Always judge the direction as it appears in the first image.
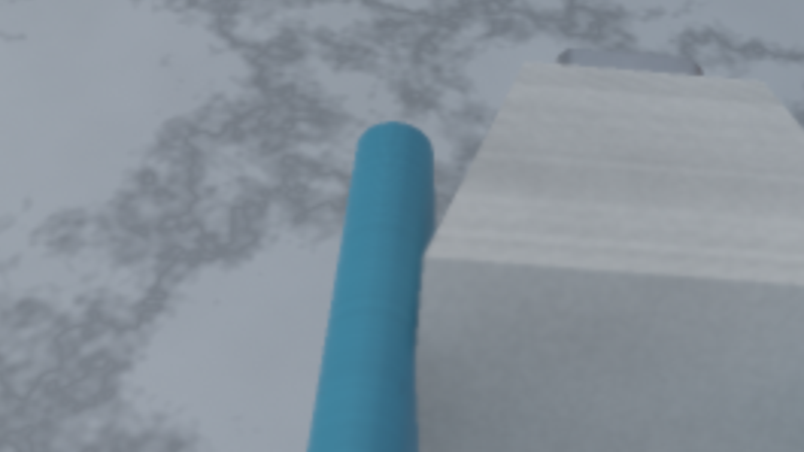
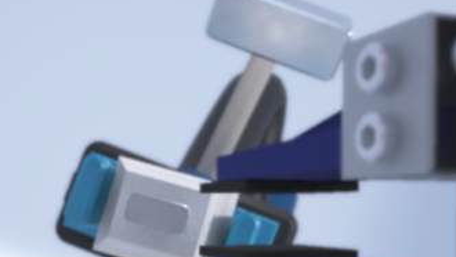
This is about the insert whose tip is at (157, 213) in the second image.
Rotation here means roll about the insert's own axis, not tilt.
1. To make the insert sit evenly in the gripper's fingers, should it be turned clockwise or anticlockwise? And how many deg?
Anticlockwise, 5°
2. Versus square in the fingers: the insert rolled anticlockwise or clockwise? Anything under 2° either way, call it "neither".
Clockwise
